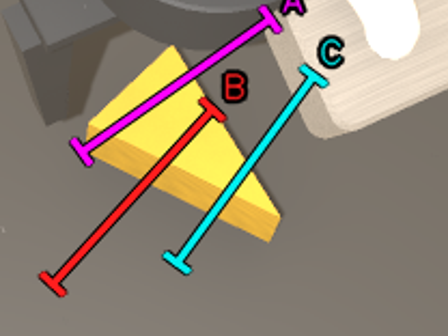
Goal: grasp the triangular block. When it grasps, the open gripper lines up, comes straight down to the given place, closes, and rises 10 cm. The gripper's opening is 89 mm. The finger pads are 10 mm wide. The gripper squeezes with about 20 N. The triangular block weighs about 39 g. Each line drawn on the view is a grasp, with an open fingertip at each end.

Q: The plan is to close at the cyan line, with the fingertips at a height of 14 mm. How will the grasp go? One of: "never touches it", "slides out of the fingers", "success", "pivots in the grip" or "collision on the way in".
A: success
